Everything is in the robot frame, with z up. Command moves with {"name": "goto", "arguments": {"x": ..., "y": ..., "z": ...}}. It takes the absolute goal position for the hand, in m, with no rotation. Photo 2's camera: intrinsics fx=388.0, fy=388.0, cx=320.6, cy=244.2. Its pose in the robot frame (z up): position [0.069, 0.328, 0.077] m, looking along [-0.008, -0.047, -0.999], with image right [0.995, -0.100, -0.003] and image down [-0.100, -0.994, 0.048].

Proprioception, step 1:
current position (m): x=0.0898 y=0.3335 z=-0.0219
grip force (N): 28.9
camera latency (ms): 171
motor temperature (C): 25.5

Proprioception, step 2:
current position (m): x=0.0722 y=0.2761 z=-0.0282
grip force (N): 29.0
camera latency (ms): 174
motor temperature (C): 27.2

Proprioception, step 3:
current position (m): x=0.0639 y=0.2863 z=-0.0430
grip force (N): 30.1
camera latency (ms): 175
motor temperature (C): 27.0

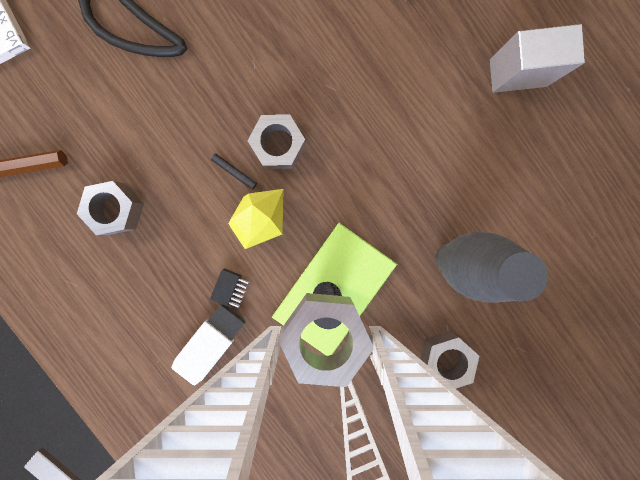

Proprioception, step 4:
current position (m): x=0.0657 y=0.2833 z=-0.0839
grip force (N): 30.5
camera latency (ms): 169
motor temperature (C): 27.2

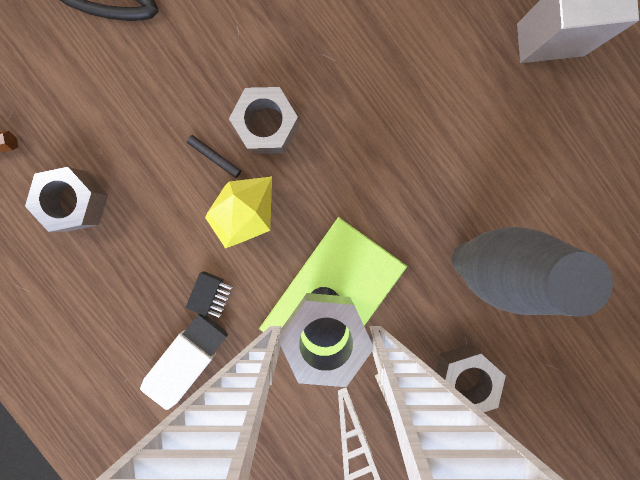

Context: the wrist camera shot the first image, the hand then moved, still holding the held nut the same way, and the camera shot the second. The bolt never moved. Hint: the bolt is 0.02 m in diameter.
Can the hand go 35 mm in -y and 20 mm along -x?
{"name": "goto", "arguments": {"x": 0.0457, "y": 0.2483, "z": -0.0839}}
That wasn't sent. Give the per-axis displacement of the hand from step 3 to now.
x=0.0018 y=-0.0030 z=-0.0409
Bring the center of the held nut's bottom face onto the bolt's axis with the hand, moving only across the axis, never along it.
{"name": "goto", "arguments": {"x": 0.0657, "y": 0.2836, "z": -0.0839}}
